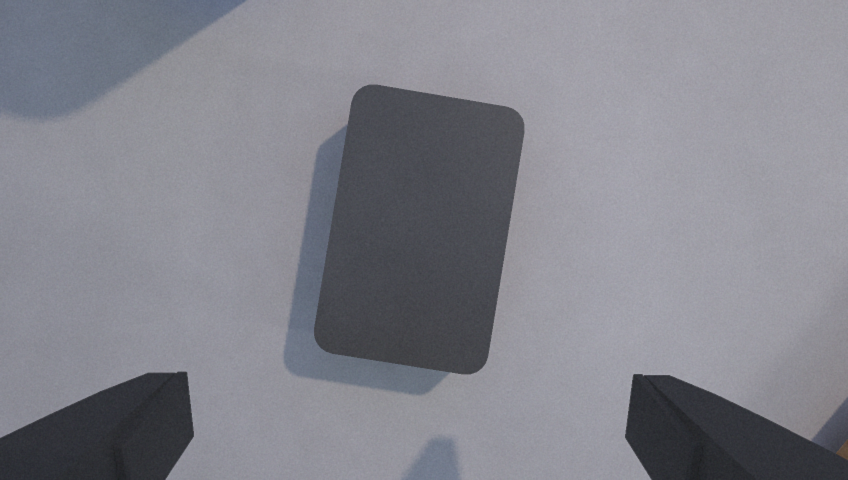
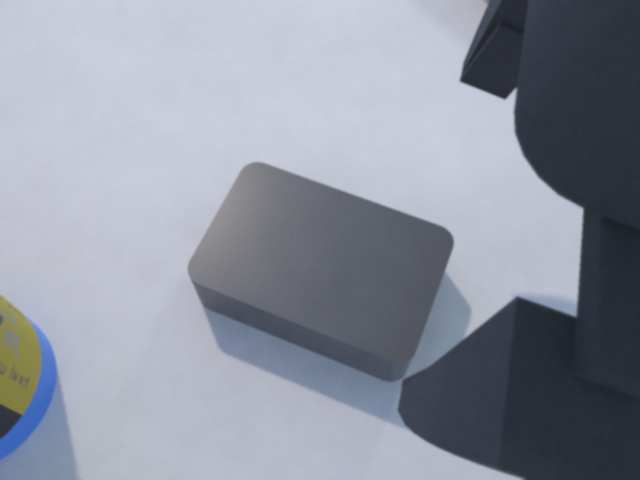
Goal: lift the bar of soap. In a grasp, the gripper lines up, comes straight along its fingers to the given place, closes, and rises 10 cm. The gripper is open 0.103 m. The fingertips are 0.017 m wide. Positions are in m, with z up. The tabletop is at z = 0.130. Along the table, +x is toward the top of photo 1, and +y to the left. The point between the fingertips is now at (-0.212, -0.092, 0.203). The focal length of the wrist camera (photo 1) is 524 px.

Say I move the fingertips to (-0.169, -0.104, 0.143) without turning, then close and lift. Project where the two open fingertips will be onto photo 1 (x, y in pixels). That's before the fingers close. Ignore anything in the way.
(300, 225) and (593, 228)

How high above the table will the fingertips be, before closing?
0.013 m

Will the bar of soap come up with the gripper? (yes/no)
yes

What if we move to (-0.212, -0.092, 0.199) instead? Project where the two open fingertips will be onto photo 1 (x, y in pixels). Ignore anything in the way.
(197, 399) and (622, 401)

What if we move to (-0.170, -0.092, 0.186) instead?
(219, 224) and (601, 228)

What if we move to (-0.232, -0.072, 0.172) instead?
(168, 438) and (519, 439)
